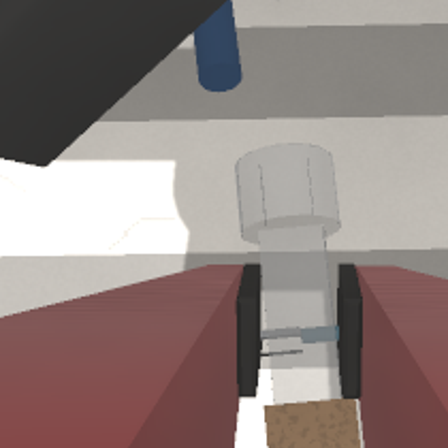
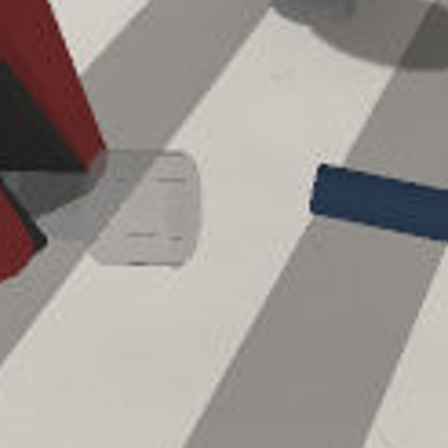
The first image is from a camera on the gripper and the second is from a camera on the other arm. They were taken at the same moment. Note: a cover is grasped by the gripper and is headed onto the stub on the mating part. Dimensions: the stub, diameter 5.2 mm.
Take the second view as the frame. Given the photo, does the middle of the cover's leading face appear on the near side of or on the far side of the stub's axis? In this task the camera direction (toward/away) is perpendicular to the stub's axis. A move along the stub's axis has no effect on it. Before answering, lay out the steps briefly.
The second view: leading end at (184, 209), stub at (315, 187)
The first view: leading end at (283, 161), stub at (220, 78)
Let g be the gap along the axis, d the offset away from the second view's camera, and s the offset downward in the second view
s ≈ 4.8 mm
In the second view it looks 12.1 mm out along the axis: 1.0 g - 0.1 d = 12.1
In the first view it looks 6.0 mm across the axis (right is positive): -0.8 d + 0.6 s = 6.0
Solving: g = 11.7 mm, d = -3.9 mm
Answer: near side
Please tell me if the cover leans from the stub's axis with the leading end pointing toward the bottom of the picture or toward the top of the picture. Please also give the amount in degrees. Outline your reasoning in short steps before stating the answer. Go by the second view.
Leading end at (184, 209)
10 mm back along its center line: (89, 206)
If it were straight, that would be at (86, 188)
The difference has a component of 17.5 px toward the bottom of the picture
At about 10.13 px/mm, that's 17.5 / 10.13 = 1.7 mm
Its rear end leans asin(1.7 / 10) = 10° that way, so its leading end points toward the top of the picture
Answer: up, 10°
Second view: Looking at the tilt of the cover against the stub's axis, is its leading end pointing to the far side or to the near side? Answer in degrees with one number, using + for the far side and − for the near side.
-10
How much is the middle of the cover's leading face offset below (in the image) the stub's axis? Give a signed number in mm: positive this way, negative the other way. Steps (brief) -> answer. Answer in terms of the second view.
Leading end at (184, 209), stub at (315, 187)
Gap along the axis ≈ 11.8 mm
Pushed straight on, it lands at (301, 235)
Its miss has a component of 49.1 px toward the bottom of the picture
Scale that way ≈ 10.14 px/mm
Offset = 49.1 / 10.14 = 4.8 mm
Answer: 4.8
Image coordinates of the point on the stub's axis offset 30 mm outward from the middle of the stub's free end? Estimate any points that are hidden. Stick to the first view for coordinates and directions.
(248, 301)
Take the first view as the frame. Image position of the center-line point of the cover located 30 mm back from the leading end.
(309, 421)
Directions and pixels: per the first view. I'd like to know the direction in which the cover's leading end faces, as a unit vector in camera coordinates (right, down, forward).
[-0.09, -0.97, 0.21]
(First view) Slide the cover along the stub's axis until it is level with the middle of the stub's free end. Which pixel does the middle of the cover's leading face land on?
(271, 80)
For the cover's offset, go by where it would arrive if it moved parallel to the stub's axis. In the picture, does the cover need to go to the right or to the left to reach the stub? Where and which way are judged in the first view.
It needs to go to the left.
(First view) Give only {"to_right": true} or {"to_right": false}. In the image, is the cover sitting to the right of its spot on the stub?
{"to_right": true}
